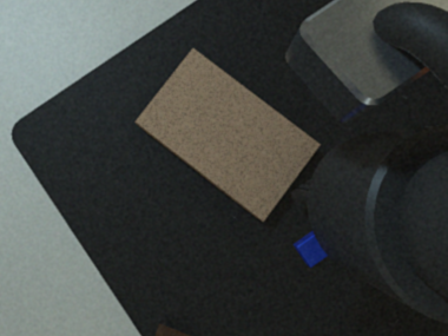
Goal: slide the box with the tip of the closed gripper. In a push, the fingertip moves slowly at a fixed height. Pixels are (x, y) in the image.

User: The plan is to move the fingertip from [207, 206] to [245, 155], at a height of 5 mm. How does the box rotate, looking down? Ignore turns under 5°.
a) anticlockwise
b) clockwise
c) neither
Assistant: a
